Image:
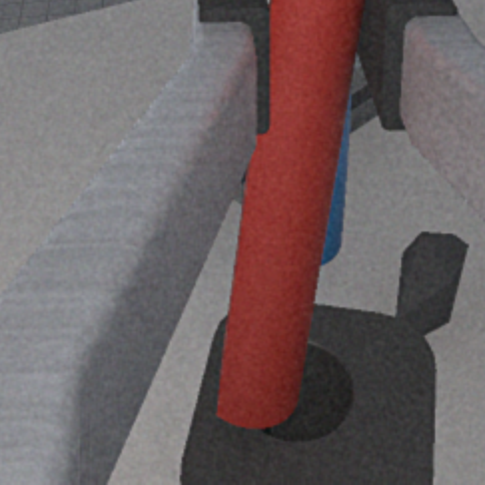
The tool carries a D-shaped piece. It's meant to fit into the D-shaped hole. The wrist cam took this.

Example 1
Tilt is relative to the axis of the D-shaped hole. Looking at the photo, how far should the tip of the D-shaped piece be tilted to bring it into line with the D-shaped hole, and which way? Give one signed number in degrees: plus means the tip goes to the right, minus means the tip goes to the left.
9.3°

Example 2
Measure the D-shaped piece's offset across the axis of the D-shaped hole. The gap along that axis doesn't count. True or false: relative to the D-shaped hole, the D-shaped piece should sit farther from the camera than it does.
True

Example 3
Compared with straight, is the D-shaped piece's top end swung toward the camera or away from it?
The top end is swung away from the camera.

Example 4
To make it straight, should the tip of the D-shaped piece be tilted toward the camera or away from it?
The tip should be tilted 5.8° away from the camera.

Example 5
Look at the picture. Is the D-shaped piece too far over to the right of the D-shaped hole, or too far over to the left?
left

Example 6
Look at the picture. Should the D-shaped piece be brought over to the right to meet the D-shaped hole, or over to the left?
right

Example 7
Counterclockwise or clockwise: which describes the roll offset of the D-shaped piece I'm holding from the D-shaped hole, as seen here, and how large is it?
Counterclockwise, 7.5°.
